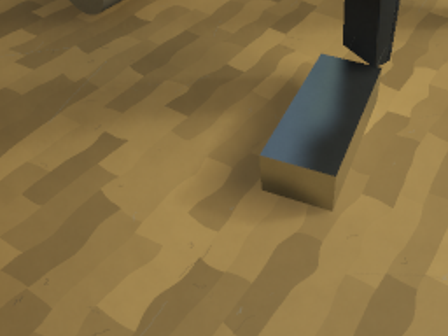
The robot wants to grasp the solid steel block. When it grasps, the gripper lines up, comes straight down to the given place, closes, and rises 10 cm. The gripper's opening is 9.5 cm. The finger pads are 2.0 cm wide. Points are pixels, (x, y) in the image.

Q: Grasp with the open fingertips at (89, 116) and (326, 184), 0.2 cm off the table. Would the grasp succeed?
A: No.
